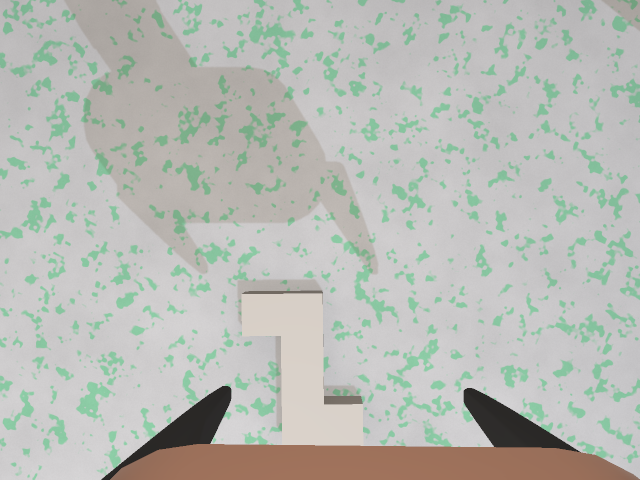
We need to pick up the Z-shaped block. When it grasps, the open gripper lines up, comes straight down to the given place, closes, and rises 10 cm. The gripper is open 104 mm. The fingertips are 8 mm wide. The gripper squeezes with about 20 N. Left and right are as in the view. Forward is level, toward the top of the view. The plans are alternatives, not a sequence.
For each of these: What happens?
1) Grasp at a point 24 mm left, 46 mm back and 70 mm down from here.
It's held firmly, and lifts cleanly.
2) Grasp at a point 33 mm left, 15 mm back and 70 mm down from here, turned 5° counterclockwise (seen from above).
It's held firmly, and lifts cleanly.
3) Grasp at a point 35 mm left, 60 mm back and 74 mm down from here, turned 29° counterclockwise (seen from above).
A finger hits the Z-shaped block on the way in.
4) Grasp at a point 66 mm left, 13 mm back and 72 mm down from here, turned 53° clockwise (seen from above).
A finger hits the Z-shaped block on the way in.
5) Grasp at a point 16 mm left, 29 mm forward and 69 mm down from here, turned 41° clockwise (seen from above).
It slips out as the fingers close.
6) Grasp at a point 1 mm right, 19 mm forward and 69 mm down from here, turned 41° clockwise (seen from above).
It slips out as the fingers close.
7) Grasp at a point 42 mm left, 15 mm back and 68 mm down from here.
It's held firmly, and lifts cleanly.
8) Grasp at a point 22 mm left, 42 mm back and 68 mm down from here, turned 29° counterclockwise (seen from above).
It's held firmly, and lifts cleanly.
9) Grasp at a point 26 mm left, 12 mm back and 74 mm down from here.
It's held firmly, and lifts cleanly.
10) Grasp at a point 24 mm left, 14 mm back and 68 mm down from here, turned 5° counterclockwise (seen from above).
It's held firmly, and lifts cleanly.
